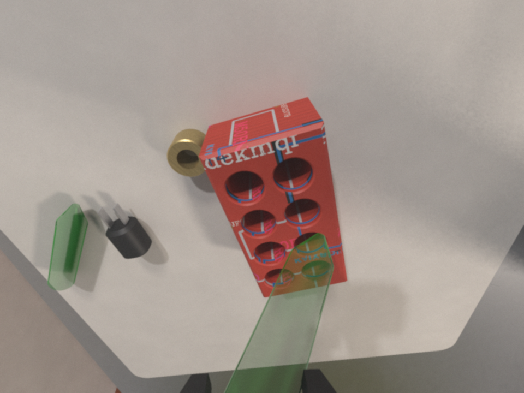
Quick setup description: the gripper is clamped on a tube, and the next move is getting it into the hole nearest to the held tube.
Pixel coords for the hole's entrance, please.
[302, 214]
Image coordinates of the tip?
[320, 236]
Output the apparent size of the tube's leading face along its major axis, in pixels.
10 px
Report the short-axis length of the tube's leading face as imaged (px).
8 px
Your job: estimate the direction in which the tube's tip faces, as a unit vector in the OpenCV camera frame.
[0.40, -0.51, 0.76]
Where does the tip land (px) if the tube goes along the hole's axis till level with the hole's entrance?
[310, 204]
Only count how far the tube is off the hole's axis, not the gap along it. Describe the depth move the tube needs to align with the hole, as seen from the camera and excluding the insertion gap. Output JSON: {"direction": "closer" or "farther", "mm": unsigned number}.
{"direction": "farther", "mm": 5.8}
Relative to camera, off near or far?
Near
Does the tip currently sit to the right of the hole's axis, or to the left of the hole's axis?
right
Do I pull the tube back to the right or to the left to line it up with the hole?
left
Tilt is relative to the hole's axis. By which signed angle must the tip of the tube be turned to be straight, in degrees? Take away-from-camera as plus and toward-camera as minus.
-9°
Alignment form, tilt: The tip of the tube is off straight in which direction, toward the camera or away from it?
The tip is off straight by 9° away from the camera.
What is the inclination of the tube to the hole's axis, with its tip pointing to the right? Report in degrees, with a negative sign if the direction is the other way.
+24
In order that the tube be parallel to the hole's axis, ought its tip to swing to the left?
yes
